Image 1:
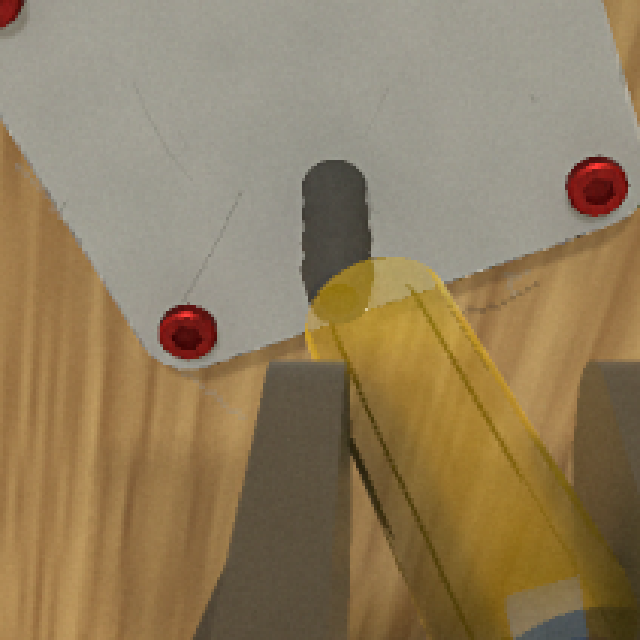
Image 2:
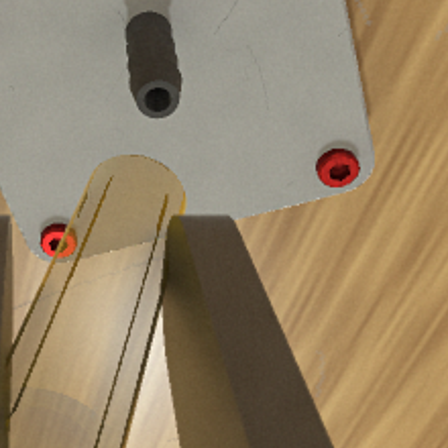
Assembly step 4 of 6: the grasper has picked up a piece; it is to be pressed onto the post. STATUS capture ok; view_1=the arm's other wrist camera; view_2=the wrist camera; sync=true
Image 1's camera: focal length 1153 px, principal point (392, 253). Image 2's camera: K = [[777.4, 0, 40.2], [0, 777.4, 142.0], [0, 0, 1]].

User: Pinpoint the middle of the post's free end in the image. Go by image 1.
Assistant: (339, 299)
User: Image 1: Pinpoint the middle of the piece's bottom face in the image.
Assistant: (376, 318)
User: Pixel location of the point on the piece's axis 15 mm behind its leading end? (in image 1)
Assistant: (448, 457)
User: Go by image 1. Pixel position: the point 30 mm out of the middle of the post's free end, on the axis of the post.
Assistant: (350, 586)
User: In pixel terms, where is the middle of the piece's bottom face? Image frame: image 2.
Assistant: (136, 196)
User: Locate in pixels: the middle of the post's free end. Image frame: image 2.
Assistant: (157, 99)
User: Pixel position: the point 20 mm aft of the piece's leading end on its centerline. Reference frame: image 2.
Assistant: (89, 328)
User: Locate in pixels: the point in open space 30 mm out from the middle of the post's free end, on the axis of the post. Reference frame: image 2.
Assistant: (182, 277)
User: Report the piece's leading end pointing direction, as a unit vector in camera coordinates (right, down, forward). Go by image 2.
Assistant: [0.29, -0.49, 0.82]
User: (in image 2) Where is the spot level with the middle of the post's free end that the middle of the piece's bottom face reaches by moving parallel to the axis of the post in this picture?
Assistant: (132, 141)
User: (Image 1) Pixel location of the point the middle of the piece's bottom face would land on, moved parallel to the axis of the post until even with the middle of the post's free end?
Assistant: (369, 238)
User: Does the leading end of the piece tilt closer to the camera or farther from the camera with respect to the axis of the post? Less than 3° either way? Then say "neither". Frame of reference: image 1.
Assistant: neither
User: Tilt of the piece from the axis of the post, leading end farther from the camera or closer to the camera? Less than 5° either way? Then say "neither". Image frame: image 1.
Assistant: neither
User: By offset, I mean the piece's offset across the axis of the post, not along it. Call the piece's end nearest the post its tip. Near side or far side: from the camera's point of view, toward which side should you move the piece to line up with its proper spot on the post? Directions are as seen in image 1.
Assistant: Far side
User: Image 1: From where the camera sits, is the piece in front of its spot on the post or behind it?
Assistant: in front
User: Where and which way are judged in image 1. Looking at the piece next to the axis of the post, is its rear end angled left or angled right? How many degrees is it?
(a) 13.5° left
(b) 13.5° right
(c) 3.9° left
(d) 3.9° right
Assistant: b
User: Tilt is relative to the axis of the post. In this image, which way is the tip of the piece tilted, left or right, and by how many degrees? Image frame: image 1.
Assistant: Left, 13.5 degrees
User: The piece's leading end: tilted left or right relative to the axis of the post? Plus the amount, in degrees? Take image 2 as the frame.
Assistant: 13.3° right
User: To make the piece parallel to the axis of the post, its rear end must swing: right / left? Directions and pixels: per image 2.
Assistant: Right
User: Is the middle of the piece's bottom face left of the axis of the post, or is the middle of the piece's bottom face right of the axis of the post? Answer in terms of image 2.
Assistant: Left
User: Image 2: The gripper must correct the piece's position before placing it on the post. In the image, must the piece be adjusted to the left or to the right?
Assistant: To the right
